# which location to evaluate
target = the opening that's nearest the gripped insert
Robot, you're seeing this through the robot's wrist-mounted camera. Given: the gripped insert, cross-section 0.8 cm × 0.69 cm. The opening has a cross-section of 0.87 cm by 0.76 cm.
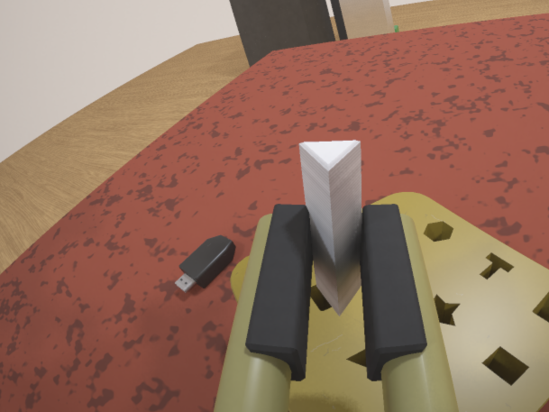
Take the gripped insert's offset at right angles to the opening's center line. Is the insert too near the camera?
No

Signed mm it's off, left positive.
3.5 mm

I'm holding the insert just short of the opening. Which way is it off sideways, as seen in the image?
Left.

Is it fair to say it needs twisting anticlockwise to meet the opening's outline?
Yes

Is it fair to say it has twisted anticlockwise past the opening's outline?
No

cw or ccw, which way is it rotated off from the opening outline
cw

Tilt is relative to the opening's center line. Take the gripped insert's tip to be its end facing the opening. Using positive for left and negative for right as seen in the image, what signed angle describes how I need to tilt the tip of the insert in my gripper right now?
-4°

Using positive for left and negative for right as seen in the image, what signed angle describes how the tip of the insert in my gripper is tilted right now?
4°

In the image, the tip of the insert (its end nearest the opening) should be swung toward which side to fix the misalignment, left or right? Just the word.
right
